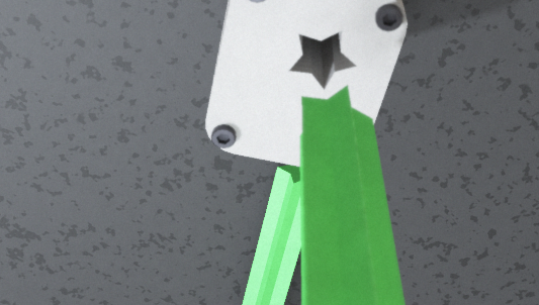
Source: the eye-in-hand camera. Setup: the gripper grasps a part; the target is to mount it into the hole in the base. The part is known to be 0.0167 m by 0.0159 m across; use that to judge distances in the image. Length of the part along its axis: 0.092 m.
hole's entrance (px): [322, 58]
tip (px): [332, 117]
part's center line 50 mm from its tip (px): [346, 275]
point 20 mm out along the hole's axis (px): [324, 100]
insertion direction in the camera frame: [0.00, -0.55, 0.84]
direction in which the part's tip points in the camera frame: [0.00, -0.53, 0.85]
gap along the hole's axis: 27 mm
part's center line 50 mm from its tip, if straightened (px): [345, 280]
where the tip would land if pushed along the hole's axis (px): [328, 59]
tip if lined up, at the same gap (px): [325, 116]

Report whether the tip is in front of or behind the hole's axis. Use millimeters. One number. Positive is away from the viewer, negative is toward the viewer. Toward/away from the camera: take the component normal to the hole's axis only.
0

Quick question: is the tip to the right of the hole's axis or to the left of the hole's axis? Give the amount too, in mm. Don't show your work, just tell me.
right, 2 mm

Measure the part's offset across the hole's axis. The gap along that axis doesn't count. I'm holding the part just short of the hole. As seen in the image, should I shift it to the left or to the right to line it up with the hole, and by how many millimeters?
To the left, 2 mm

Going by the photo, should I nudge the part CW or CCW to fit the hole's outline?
Nudge it 11.4° CW.

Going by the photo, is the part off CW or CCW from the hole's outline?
It's off 11.4° CCW.

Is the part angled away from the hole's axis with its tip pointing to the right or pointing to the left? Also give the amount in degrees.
left, 0.3°

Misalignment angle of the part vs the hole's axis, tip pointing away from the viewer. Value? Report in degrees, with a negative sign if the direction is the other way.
1.2

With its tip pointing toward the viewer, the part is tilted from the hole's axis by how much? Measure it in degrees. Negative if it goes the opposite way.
-1.2
